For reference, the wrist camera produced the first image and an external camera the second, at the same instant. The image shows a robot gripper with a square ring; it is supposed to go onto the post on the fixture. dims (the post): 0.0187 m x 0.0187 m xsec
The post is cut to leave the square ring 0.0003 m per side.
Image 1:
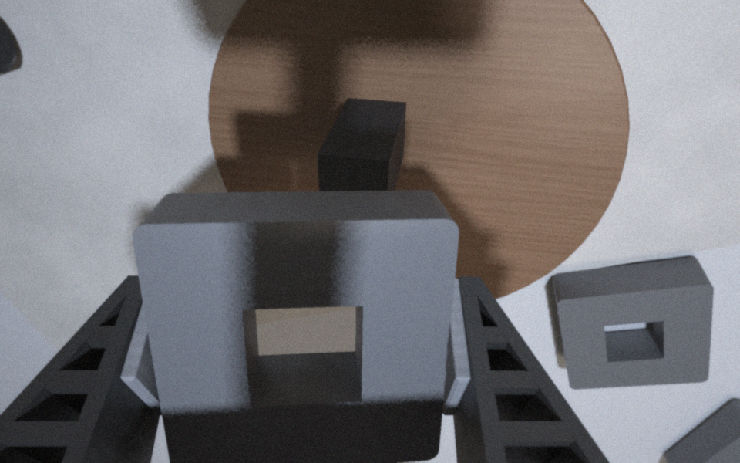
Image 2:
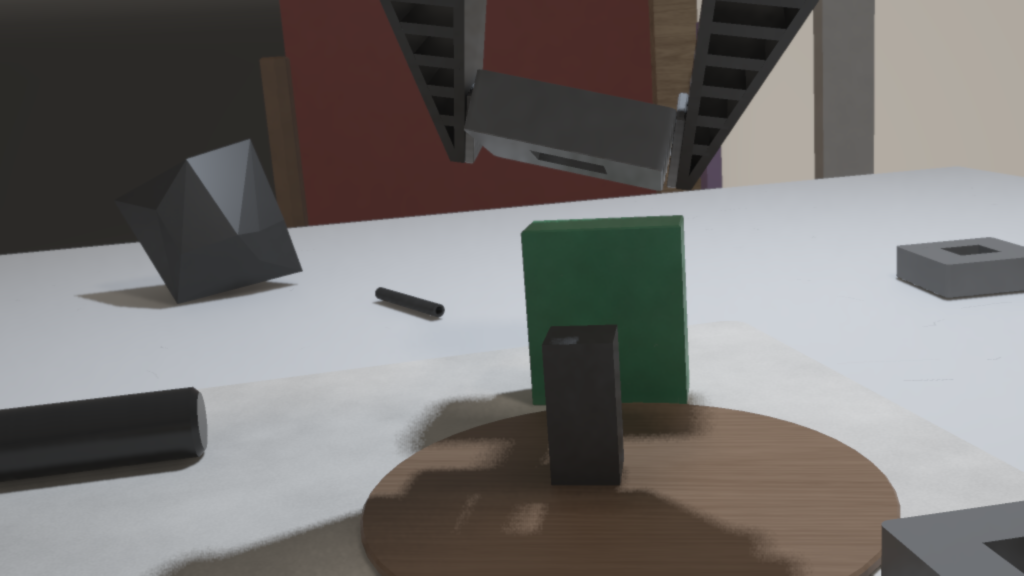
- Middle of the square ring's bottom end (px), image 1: [306, 311]
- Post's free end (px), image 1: [353, 189]
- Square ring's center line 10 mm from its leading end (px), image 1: [305, 341]
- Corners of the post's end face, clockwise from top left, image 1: [317, 154], [389, 160], [386, 221], [320, 214]
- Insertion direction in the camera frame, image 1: [0.17, -0.57, 0.80]
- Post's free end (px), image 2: [580, 334]
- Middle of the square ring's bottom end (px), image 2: [569, 162]
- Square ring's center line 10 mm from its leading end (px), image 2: [578, 125]
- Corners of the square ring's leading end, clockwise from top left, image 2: [461, 129], [662, 171], [662, 191], [494, 155]
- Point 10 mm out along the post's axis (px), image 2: [578, 298]
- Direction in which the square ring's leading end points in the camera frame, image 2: [-0.22, 0.97, 0.03]
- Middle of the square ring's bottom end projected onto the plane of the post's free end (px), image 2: [579, 334]
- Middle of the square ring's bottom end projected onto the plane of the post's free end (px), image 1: [352, 189]

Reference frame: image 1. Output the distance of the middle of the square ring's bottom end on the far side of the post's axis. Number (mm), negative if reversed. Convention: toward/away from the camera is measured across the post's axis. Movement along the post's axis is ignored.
0

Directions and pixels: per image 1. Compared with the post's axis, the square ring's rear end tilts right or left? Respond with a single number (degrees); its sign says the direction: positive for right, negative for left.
10

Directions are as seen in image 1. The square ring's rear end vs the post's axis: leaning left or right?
Right

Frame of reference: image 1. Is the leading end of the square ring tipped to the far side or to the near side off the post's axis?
Far side

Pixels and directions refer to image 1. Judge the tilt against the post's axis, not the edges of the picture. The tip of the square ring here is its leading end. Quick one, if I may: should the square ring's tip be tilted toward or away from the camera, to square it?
Toward
